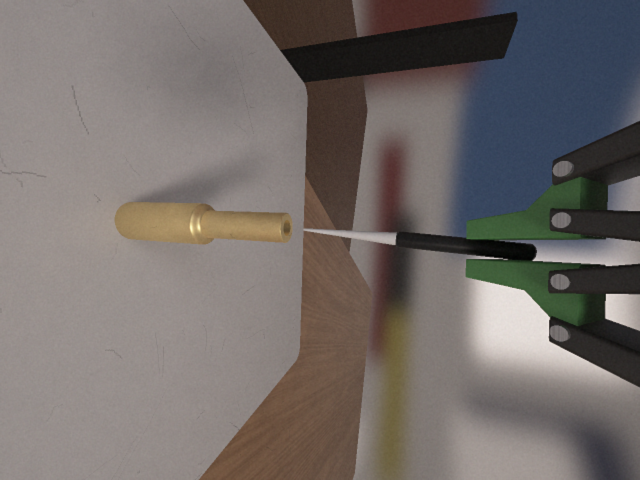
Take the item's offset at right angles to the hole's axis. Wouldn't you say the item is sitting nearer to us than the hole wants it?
No

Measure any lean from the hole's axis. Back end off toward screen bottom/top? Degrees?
Toward screen bottom, 3°

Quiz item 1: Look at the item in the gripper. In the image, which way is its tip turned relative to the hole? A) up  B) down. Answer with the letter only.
A

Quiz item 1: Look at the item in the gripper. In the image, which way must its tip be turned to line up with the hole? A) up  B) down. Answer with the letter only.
B
